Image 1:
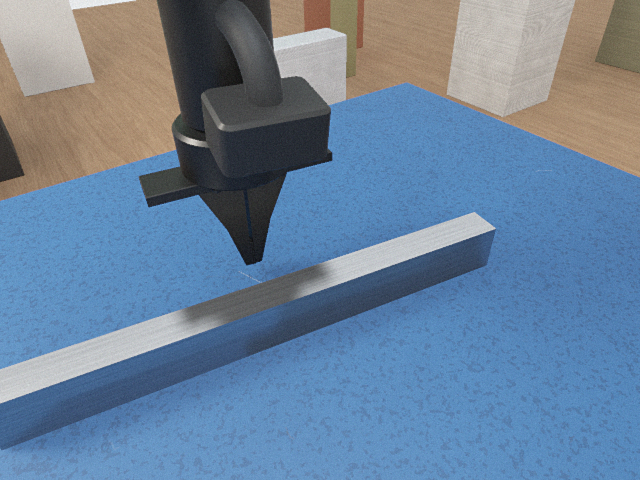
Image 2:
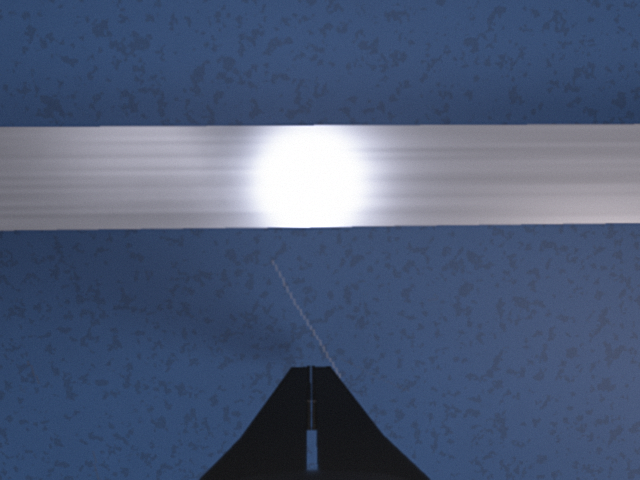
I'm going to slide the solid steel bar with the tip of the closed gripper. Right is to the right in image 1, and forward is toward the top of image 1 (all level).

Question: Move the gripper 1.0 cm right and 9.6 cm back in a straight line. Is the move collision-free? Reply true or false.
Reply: false
